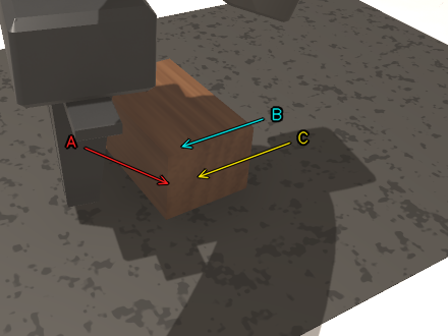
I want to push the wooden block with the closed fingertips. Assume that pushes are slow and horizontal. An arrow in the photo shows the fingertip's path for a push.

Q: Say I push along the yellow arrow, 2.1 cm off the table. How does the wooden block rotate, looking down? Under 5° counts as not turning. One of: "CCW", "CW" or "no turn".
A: CW
